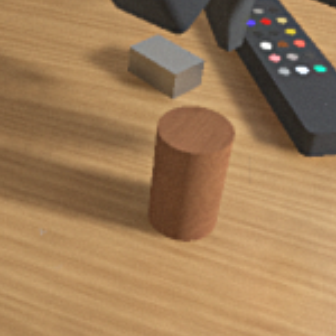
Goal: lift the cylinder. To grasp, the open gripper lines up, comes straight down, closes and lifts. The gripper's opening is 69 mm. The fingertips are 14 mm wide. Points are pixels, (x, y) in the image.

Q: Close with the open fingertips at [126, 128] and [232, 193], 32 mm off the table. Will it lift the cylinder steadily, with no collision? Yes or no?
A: Yes
